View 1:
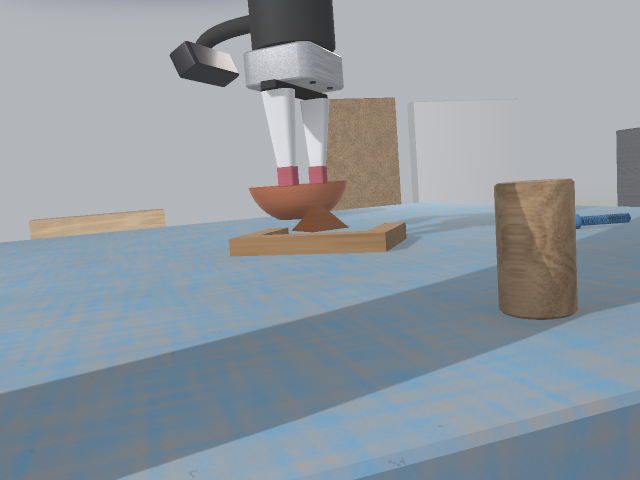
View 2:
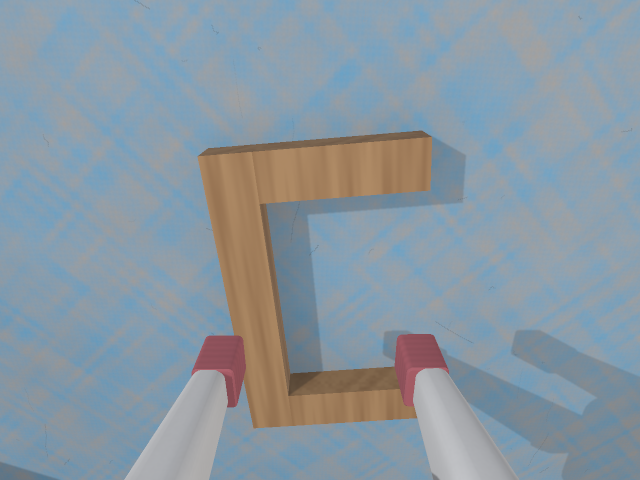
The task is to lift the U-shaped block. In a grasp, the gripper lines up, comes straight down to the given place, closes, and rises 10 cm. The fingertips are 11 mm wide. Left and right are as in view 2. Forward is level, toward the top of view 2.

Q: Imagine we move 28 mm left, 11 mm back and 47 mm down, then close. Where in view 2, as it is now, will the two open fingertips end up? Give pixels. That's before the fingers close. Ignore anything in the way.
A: [200, 299] and [308, 299]

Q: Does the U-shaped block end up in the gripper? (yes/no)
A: yes

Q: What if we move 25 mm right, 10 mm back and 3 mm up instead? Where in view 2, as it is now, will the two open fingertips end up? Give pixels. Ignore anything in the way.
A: [326, 384] and [475, 383]

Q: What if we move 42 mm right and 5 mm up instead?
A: [383, 362] and [539, 361]
